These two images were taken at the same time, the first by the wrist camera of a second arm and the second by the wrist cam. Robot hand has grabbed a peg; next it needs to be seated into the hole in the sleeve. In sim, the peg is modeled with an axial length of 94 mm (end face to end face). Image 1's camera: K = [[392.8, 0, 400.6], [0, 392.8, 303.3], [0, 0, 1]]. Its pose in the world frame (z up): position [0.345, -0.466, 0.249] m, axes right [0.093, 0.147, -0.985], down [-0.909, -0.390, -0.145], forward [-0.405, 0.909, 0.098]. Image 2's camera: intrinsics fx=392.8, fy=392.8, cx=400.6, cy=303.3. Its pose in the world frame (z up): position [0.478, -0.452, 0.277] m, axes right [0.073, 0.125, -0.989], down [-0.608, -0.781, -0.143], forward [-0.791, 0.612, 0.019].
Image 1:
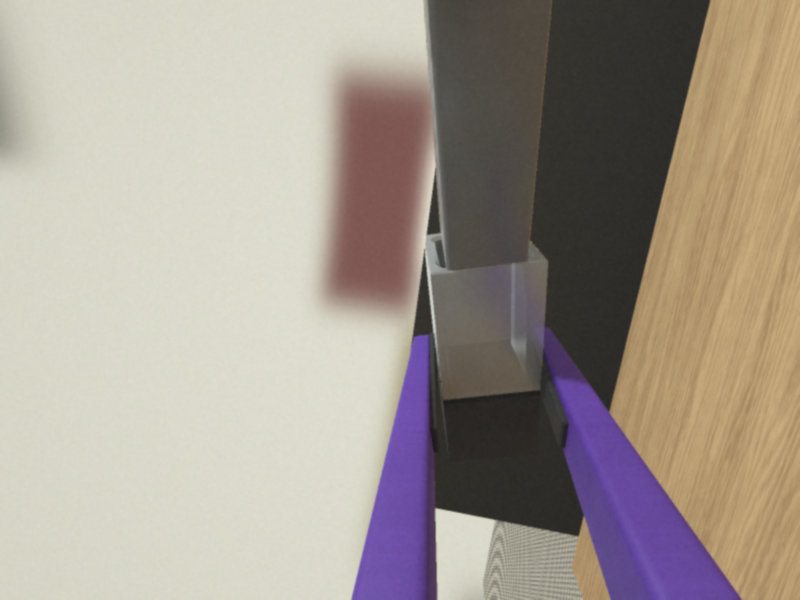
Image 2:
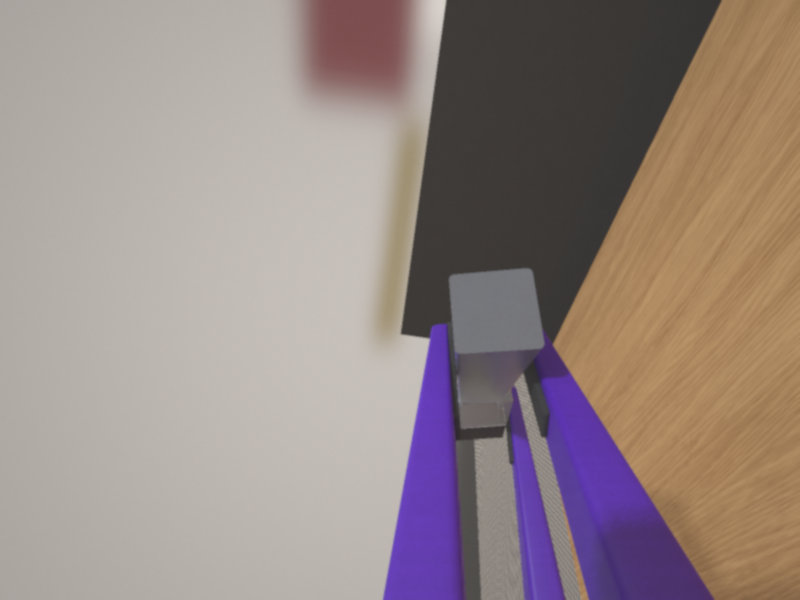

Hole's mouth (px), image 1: [478, 245]
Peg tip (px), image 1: [481, 244]
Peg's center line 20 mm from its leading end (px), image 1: [481, 166]
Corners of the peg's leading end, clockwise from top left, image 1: [440, 229], [511, 221], [529, 261], [446, 270]
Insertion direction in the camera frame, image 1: [0.13, 0.87, 0.48]
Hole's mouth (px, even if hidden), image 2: [477, 374]
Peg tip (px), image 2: [478, 381]
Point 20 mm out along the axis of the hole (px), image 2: [477, 355]
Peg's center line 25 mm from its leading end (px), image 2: [480, 370]
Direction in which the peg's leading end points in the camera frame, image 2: [0.14, 0.35, 0.92]
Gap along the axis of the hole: 2.0 mm
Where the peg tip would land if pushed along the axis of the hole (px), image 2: [478, 382]
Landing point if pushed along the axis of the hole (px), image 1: [481, 251]
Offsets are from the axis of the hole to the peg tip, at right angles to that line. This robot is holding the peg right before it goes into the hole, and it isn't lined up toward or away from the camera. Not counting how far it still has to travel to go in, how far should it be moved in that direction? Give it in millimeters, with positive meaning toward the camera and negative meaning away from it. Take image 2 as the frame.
-4.0 mm
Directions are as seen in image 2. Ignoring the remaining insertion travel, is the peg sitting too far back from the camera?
No.
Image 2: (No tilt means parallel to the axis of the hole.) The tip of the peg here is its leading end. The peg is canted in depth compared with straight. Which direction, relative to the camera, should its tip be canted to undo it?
Toward the camera
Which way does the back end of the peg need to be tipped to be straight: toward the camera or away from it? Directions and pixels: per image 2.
The back end needs to be tipped away from the camera.
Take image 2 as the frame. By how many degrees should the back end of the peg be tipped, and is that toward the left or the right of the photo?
2°, toward the left.
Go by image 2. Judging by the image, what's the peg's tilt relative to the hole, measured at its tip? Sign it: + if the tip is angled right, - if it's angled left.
-2°
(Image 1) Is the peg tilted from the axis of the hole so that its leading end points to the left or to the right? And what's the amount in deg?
Left, 1°
